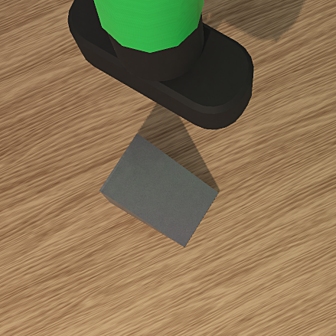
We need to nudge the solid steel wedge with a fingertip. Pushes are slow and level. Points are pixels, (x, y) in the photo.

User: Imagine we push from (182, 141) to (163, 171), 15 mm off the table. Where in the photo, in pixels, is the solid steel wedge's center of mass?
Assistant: (151, 187)

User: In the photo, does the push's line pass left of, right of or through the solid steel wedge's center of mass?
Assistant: Through it

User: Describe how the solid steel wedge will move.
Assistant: It slides along with almost no turn.
